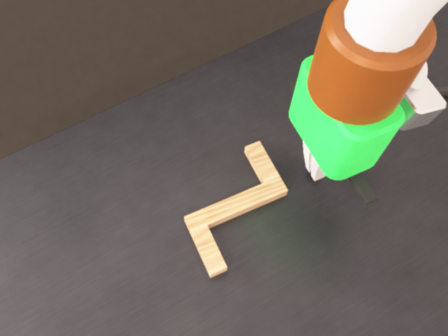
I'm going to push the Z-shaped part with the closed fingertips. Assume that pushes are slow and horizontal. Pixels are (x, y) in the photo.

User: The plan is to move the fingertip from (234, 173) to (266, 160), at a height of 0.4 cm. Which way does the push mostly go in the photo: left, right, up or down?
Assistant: right

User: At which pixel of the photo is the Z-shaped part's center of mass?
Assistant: (236, 205)

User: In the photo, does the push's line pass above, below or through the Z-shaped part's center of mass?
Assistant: Above it

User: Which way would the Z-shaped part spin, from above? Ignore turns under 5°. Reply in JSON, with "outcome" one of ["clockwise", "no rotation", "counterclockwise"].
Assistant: {"outcome": "clockwise"}
